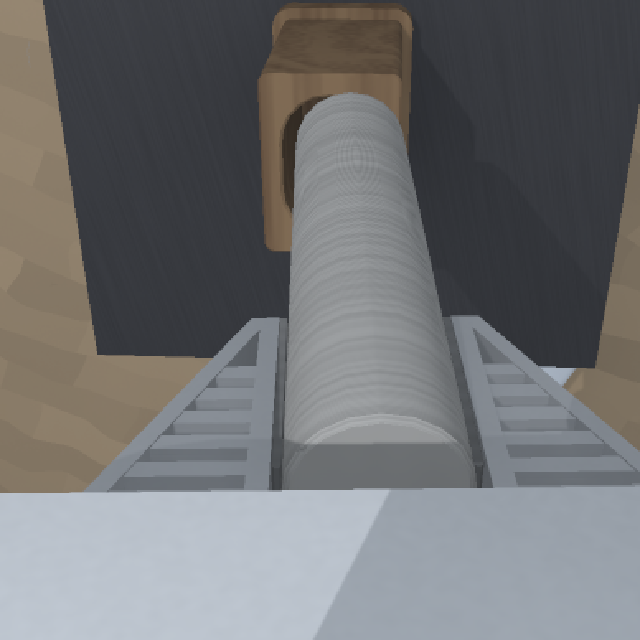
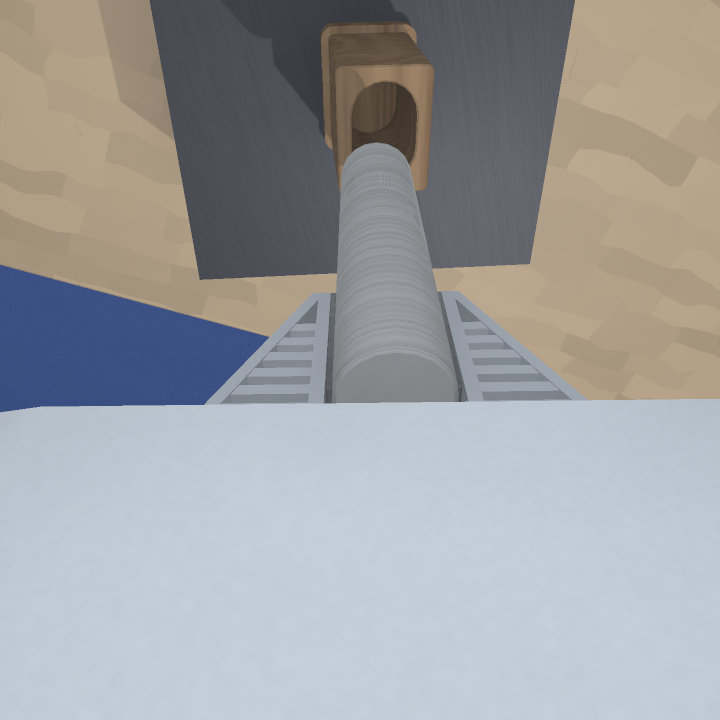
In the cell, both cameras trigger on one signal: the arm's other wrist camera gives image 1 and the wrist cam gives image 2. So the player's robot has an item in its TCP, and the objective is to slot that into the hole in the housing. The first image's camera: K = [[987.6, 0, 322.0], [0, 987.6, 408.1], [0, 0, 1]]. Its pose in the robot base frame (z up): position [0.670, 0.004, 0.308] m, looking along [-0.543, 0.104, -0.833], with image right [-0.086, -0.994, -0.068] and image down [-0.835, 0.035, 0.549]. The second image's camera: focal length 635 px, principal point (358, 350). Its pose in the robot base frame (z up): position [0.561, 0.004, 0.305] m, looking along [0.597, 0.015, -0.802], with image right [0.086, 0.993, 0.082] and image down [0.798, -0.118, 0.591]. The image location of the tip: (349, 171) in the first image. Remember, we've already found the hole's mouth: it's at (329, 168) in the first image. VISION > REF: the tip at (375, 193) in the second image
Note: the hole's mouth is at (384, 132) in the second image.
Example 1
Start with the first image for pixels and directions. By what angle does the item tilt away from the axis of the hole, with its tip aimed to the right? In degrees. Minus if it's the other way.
-4

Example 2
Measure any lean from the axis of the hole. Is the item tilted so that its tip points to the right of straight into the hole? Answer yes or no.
no

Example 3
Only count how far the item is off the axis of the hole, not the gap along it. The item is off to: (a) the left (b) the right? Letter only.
b

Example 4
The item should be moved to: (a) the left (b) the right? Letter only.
a

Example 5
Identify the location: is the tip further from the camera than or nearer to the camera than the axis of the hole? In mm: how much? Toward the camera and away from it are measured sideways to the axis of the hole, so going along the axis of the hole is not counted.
Nearer, 7.7 mm

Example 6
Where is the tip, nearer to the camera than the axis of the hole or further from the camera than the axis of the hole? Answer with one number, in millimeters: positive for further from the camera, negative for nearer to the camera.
-7.7

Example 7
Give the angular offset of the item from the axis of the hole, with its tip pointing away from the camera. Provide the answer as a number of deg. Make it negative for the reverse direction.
-1

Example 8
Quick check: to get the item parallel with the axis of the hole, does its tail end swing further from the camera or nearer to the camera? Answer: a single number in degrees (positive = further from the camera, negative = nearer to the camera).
-1
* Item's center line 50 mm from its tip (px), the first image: (363, 346)
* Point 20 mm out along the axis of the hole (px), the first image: (321, 213)
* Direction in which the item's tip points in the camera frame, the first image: [-0.01, -0.57, 0.82]
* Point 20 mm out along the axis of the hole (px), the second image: (394, 160)
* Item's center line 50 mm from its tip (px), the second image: (384, 305)
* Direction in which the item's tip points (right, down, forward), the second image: [-0.01, -0.57, 0.82]
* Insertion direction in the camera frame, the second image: [-0.08, -0.59, 0.80]
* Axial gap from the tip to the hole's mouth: 21.0 mm
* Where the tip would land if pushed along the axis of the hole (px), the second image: (367, 161)
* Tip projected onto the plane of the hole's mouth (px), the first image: (355, 127)

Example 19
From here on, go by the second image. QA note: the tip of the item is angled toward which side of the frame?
Right

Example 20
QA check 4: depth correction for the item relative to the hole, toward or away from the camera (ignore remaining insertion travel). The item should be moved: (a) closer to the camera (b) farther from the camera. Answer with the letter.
a

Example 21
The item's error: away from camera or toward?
Away from the camera.
